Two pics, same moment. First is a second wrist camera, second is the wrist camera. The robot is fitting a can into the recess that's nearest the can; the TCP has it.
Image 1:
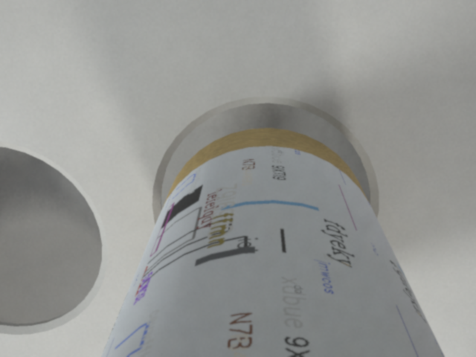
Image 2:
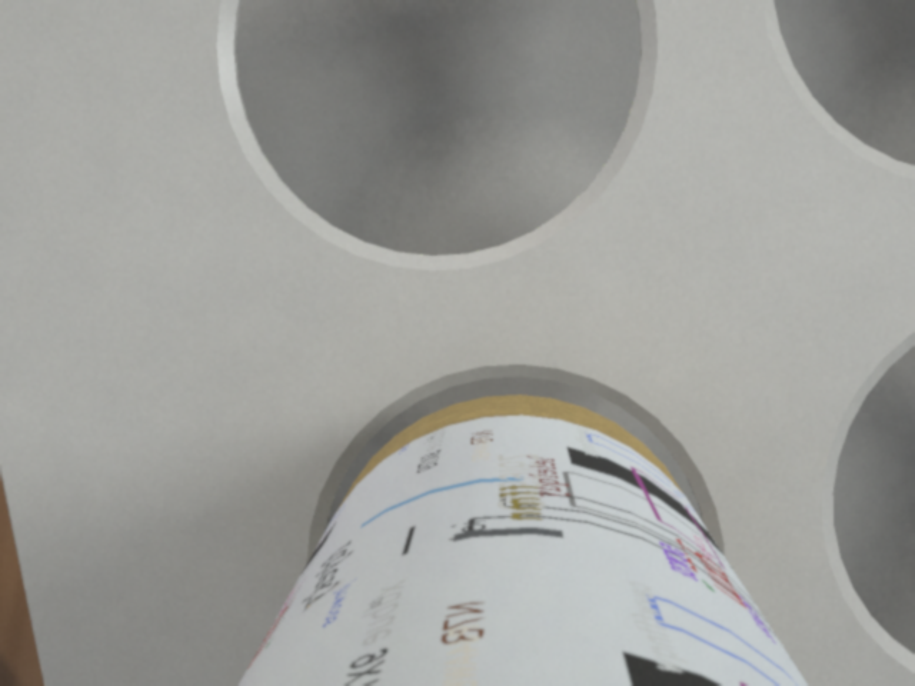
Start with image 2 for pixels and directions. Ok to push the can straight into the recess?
Yes. It's lined up and straight, so guide it straight in.
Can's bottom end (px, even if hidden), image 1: [265, 223]
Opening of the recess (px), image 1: [264, 208]
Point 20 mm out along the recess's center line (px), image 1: [265, 242]
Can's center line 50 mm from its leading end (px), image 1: [268, 344]
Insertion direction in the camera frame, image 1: [0.03, -0.35, 0.94]
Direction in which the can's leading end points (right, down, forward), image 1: [0.03, -0.35, 0.94]
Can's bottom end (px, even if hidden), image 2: [514, 575]
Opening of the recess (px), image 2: [514, 571]
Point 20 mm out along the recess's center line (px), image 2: [515, 623]
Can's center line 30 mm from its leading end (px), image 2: [517, 667]
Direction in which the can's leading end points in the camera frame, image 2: [0.04, -0.12, 0.99]
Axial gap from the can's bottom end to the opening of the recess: 6.2 mm
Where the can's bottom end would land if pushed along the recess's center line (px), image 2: [513, 561]
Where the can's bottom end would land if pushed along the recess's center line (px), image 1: [264, 213]
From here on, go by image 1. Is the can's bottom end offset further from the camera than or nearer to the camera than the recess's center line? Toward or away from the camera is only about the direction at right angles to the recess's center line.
Further
